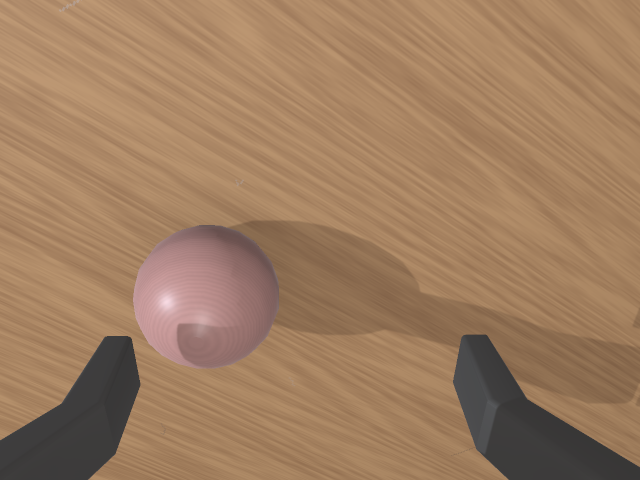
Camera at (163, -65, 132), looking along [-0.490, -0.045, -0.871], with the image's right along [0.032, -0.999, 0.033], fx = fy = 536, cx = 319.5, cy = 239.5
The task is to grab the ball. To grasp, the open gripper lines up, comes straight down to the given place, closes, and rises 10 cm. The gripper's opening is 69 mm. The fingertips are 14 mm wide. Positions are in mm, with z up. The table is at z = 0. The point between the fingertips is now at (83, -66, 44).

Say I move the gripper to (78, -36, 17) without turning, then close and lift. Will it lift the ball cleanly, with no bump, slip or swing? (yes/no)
yes

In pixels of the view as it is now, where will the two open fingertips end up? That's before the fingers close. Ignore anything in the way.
(50, 303) and (316, 303)

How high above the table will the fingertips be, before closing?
17 mm
